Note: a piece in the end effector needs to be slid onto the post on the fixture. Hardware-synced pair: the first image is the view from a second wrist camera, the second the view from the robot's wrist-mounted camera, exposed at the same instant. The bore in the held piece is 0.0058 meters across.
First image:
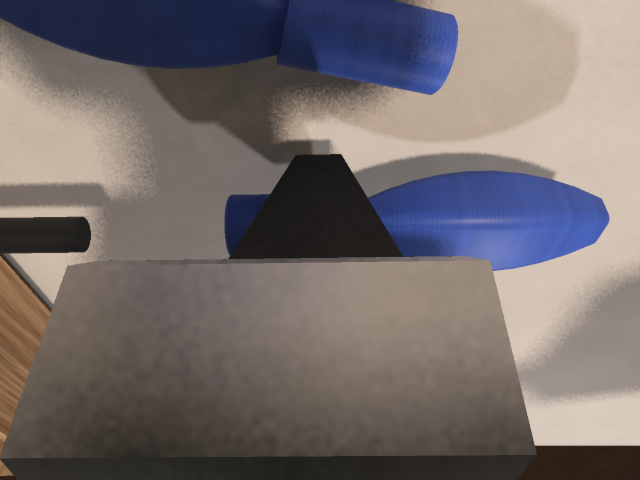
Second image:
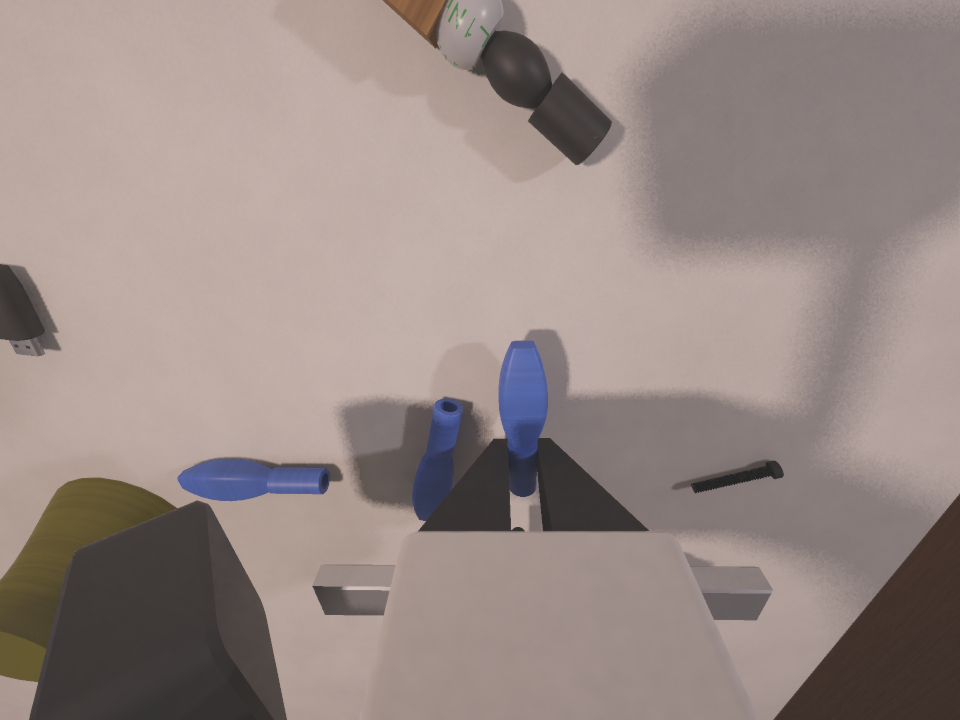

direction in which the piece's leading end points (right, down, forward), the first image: [-1.00, 0.01, 0.02]
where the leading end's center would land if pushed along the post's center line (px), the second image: (522, 527)
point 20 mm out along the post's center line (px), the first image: (216, 232)
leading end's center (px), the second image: (522, 486)
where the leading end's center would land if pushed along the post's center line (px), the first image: (91, 228)
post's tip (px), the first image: (82, 234)

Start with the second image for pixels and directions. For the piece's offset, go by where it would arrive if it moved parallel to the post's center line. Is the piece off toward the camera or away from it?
away

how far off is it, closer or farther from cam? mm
farther, 2.6 mm
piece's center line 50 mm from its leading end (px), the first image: (558, 221)
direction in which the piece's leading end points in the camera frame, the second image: [0.05, 0.87, 0.49]
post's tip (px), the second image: (518, 533)
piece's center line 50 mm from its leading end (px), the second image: (522, 362)
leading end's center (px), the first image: (230, 226)
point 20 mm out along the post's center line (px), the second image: (518, 495)
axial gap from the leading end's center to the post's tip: 21.5 mm

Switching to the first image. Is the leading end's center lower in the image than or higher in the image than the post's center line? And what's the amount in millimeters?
higher, 0.9 mm

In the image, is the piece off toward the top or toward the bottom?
Top
